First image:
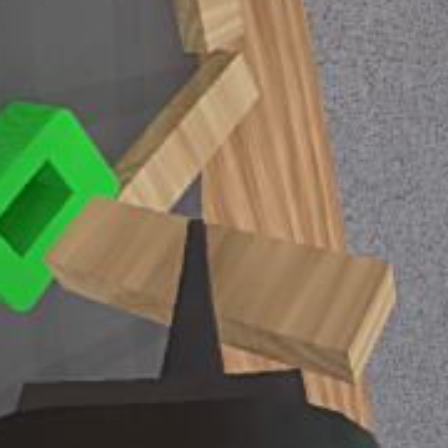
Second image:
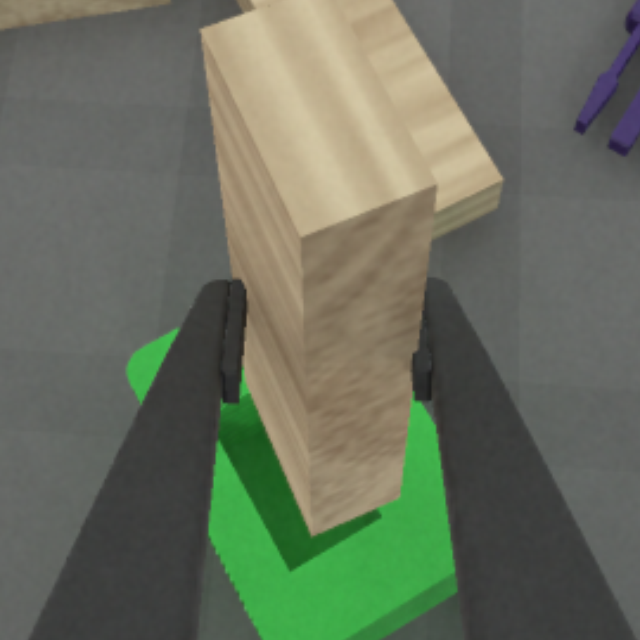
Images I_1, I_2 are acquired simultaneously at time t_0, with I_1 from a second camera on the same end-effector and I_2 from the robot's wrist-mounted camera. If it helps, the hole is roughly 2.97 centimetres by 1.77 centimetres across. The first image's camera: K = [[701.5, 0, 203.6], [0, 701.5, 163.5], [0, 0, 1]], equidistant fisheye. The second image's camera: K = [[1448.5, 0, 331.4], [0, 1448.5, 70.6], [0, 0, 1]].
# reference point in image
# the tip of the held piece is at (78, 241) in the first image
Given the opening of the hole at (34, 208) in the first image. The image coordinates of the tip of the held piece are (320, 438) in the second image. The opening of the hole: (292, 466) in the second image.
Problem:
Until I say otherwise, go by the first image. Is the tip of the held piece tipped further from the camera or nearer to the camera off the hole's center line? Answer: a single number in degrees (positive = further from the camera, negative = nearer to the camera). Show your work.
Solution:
If it were straight, the held piece would be seen about 43° from end-on
It's seen about 48° from end-on
Its rear end leans 48 - 43 = 5° further from the camera, so its tip points nearer to the camera
=> -5
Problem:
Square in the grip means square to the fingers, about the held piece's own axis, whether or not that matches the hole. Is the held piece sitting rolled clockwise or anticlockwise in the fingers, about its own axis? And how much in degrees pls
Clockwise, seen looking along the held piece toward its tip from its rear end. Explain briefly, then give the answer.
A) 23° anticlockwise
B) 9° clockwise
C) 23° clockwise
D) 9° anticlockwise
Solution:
Across its tip, its midline runs from (53, 273) to (103, 211)
Square in the fingers, that would run from (48, 259) to (107, 225)
So it's rolled about 23° anticlockwise
=> A
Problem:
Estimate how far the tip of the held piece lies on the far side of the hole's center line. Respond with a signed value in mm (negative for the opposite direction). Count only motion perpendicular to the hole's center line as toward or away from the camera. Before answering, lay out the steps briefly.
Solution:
The first image: tip at (78, 241), hole at (34, 208)
The second image: tip at (320, 438), hole at (292, 466)
Let g be the gap along the axis, d the offset away from the first image's camera, and s the offset downward in the first image
s ≈ 5.2 mm
In the first image it looks 16.2 mm out along the axis: 0.62 g + 0.78 d - 0.01 s = 16.2
In the second image it looks 5.0 mm across the axis (right is positive): 0.72 d + 0.69 s = 5.0
Solving: g = 23.7 mm, d = 2.0 mm
=> 2.0
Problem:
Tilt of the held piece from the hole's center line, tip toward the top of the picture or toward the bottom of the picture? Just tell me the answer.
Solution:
Down
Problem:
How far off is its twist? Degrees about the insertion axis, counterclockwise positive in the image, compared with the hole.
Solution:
-6
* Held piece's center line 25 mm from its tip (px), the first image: (141, 260)
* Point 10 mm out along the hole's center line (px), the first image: (52, 215)
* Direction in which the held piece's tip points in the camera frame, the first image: [-0.82, -0.14, 0.55]
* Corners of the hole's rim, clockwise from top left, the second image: (206, 416), (295, 366), (382, 517), (289, 572)
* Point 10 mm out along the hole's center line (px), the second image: (290, 451)
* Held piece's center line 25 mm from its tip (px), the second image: (319, 375)
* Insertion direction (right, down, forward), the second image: [0.02, 0.48, 0.88]
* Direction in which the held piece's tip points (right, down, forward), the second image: [0.00, 0.56, 0.83]
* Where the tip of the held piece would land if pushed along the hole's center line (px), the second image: (324, 474)
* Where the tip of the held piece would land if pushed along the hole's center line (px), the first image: (33, 224)
